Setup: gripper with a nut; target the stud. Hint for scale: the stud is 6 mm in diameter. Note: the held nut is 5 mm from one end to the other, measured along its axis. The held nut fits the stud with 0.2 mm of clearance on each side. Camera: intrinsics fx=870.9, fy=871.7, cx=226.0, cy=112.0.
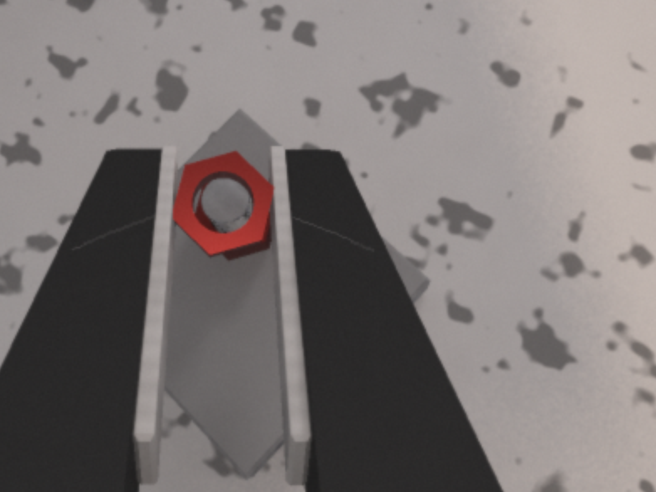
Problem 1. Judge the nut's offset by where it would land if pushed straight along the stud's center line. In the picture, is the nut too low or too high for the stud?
It's too low in the picture.
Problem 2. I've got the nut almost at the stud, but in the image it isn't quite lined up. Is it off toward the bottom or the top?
bottom
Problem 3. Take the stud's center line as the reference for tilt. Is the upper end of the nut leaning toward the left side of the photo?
No
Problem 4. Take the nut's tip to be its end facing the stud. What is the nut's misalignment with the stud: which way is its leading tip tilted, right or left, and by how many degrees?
Left, 9 degrees
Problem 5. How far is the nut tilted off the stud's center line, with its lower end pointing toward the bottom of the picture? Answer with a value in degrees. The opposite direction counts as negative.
-7
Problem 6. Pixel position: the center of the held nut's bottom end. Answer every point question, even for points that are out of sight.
x=223, y=207
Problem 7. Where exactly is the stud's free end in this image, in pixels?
x=225, y=198
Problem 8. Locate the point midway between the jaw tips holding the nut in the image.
x=223, y=167
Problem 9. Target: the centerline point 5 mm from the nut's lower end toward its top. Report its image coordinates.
x=223, y=202
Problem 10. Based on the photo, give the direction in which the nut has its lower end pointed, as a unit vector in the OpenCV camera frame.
[0.00, 0.22, 0.98]
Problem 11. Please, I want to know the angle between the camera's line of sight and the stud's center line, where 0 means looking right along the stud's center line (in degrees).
17°
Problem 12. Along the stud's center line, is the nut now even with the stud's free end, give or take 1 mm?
No
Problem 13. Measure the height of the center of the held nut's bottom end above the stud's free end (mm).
7.7 mm
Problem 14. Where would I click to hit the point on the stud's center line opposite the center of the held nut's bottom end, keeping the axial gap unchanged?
x=214, y=181
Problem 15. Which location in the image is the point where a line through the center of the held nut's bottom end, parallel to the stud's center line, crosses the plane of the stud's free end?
x=233, y=222
